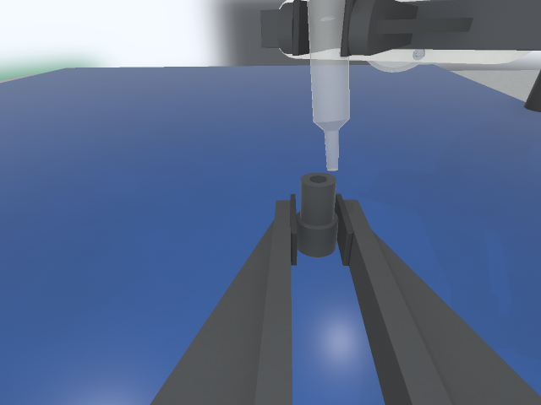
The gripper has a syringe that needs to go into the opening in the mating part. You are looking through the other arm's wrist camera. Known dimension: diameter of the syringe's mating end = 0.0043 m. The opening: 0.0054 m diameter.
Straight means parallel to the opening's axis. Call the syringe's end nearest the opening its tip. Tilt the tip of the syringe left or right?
Left
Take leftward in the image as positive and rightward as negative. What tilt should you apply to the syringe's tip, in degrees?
5.0°
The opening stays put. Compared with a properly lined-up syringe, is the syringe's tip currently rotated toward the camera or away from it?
The tip is rotated 8.1° toward the camera.
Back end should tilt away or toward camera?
toward
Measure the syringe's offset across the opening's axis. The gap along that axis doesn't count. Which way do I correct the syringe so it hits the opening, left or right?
left
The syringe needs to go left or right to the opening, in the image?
Left
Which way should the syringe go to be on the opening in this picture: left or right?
left
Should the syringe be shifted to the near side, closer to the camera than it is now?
Yes
